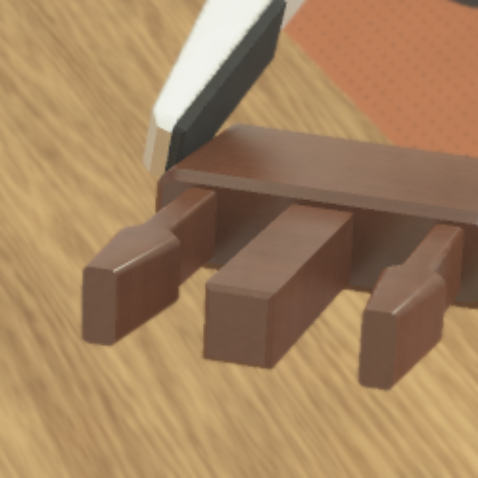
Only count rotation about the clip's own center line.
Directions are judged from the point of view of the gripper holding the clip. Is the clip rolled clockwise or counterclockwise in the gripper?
Clockwise
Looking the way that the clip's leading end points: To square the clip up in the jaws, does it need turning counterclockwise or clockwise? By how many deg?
Counterclockwise, 17°
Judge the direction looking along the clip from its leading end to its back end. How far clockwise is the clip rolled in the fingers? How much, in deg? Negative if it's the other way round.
-17
